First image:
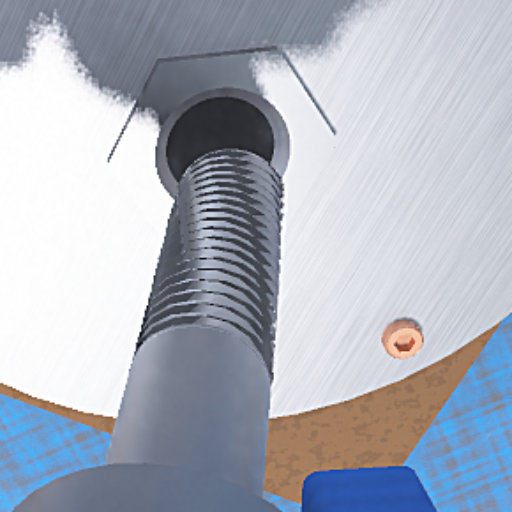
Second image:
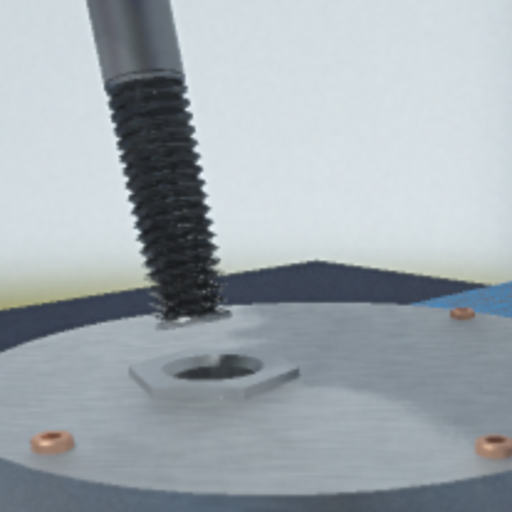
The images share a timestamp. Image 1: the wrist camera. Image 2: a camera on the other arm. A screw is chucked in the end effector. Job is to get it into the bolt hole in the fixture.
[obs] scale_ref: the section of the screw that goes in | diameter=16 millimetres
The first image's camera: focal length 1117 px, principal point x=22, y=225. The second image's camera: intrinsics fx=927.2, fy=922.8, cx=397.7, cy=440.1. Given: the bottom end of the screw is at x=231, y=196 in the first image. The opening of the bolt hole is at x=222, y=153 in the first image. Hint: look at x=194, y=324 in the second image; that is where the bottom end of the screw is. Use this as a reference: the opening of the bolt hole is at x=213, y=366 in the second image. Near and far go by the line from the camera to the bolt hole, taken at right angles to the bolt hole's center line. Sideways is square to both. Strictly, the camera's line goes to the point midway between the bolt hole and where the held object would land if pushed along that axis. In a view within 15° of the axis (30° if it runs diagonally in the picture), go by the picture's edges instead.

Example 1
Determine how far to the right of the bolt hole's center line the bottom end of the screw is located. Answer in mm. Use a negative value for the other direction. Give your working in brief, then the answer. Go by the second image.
Leading end at x=194, y=324, bolt hole at x=213, y=366
Gap along the axis ≈ 9.1 mm
Pushed straight in, it lands at x=197, y=368
Its miss has a component of 16.5 px to the left
Scale that way ≈ 5.02 px/mm
Offset = 16.5 / 5.02 = 3.3 mm
=> -3.3
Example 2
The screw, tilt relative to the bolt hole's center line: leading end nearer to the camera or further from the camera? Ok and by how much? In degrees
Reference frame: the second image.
nearer, 13°
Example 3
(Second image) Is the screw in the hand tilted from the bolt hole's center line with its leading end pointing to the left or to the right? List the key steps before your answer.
Leading end at x=194, y=324
50 mm back along its center line: x=141, y=66
If it were straight, that would be at x=175, y=53
The difference has a component of 35.9 px to the left
At about 5.52 px/mm, that's 35.9 / 5.52 = 6.5 mm
Its rear end leans asin(6.5 / 50) = 7° that way, so its leading end points to the right
=> right
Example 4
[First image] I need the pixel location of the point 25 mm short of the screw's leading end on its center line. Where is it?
x=216, y=283
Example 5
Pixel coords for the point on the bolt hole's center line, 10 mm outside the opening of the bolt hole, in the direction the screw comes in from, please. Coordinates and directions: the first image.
x=235, y=176
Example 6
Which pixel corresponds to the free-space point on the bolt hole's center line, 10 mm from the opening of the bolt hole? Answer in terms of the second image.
x=210, y=318
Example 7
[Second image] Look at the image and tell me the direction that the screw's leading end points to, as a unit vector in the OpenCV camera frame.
[0.17, 0.98, 0.14]
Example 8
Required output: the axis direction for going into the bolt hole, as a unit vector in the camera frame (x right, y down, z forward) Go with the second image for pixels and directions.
[0.00, 0.94, 0.34]
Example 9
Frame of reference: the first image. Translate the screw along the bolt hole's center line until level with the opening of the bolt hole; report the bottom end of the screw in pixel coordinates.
x=220, y=173
